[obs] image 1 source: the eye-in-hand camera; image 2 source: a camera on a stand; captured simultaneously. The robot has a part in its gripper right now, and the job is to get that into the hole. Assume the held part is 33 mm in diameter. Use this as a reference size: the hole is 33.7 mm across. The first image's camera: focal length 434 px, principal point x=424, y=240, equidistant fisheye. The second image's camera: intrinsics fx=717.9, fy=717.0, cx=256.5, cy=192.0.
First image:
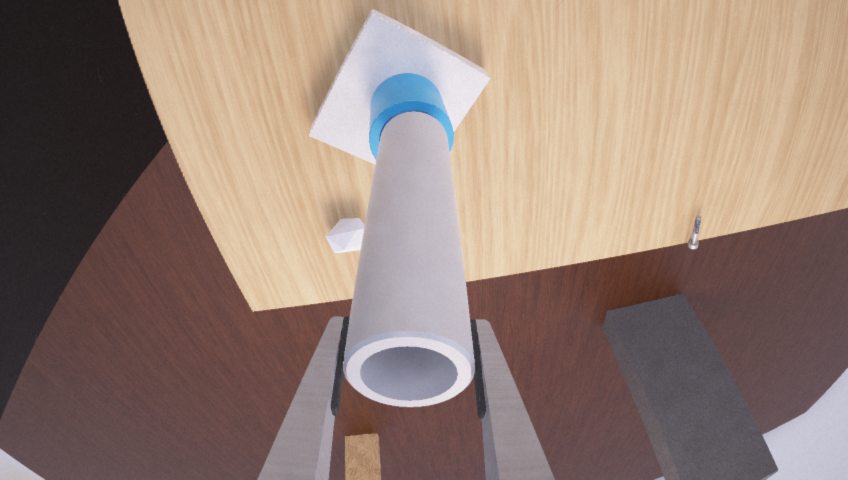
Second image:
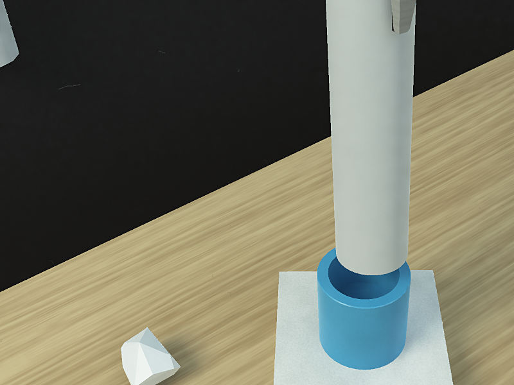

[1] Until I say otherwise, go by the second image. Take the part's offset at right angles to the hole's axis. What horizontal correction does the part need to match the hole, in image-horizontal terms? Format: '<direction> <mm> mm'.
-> left 3.5 mm
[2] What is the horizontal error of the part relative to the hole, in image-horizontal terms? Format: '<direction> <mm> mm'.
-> right 3.5 mm
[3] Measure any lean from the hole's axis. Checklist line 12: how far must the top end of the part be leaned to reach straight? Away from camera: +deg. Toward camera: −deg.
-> -5°
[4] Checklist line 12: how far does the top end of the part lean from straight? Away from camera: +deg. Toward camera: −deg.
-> 5°
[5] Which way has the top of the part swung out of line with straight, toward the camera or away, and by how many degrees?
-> Away from the camera, 5°
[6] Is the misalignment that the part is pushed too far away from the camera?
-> Yes
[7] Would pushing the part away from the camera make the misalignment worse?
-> Yes
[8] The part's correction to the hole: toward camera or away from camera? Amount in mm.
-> Toward camera, 2.2 mm.
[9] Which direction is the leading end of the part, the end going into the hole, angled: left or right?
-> right
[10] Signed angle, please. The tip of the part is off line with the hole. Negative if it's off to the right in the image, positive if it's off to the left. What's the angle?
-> -2°
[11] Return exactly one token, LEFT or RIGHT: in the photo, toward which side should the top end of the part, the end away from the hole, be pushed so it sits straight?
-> RIGHT
